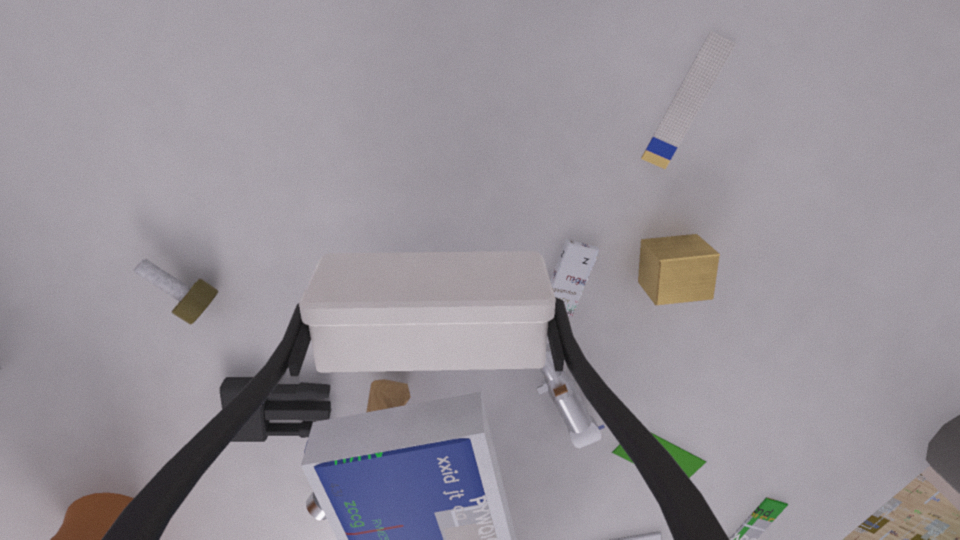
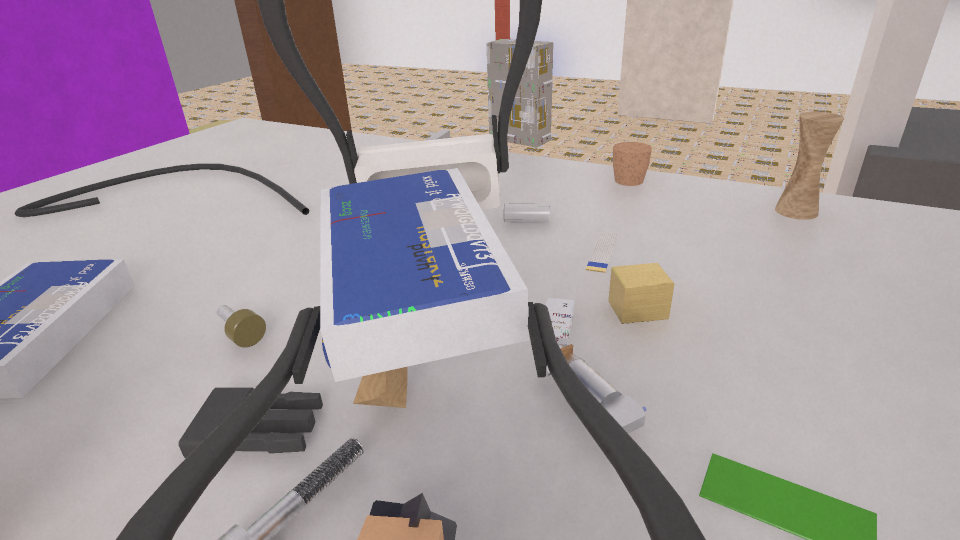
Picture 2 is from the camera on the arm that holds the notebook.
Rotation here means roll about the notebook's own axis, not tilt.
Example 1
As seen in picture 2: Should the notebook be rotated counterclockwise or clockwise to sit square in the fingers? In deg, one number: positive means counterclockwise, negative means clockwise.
-5
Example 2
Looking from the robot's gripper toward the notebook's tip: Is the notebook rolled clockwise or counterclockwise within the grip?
counterclockwise
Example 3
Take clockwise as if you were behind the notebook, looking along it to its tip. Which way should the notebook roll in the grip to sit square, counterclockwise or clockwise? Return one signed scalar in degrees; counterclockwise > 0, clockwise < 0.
-5
